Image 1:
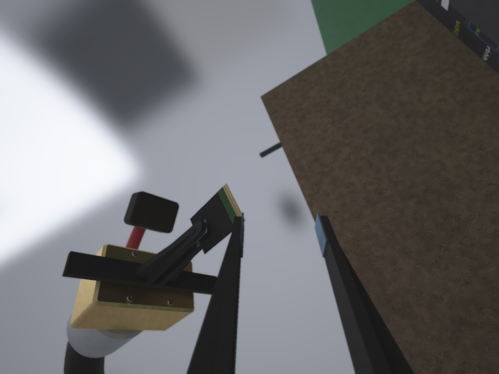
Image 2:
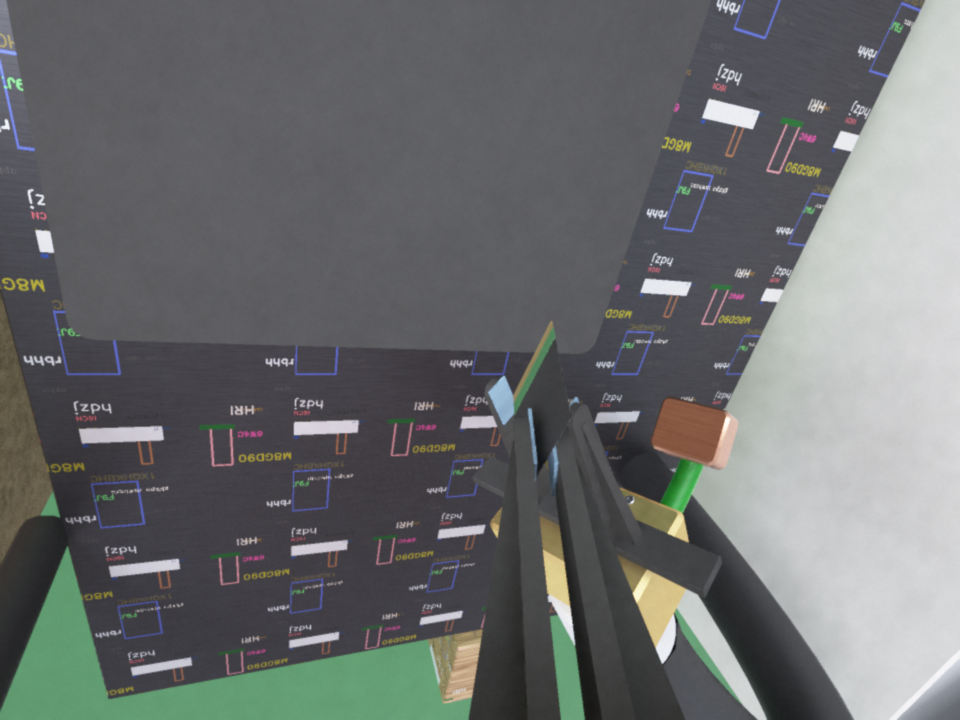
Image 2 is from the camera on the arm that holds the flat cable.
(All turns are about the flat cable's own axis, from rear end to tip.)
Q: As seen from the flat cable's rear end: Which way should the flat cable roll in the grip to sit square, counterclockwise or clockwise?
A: counterclockwise
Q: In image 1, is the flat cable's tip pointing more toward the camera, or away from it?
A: toward
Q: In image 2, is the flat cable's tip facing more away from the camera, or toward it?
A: away
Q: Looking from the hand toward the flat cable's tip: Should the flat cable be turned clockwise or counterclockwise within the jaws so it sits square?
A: counterclockwise
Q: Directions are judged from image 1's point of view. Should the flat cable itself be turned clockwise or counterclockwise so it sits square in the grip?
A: clockwise
